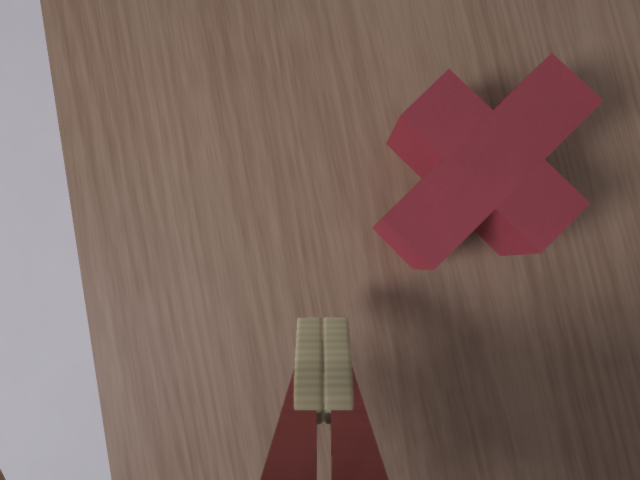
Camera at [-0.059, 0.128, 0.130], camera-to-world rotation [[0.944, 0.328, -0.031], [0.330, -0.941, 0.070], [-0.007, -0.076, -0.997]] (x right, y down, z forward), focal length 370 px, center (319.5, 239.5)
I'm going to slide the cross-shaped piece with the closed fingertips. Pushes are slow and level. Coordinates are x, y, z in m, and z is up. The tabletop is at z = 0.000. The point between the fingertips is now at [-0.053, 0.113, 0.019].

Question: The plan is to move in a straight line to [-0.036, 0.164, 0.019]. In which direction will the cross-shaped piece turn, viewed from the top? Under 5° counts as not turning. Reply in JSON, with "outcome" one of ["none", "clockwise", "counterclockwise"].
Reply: {"outcome": "clockwise"}

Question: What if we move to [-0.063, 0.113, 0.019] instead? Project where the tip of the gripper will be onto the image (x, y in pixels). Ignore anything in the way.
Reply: [291, 312]

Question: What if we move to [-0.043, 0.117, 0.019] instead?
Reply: [361, 321]

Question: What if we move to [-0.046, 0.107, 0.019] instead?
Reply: [339, 350]

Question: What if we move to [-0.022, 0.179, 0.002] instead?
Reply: [466, 166]

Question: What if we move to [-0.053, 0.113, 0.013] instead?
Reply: [322, 320]
